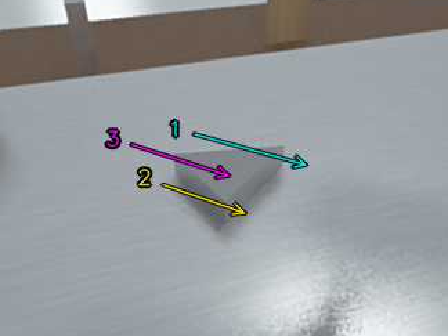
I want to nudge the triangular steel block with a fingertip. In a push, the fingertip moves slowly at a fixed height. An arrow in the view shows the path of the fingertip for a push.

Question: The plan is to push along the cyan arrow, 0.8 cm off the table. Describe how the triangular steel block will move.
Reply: It slides, and turns clockwise by about 25° (seen from above).

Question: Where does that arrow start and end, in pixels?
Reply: From (194, 134) to (305, 164)
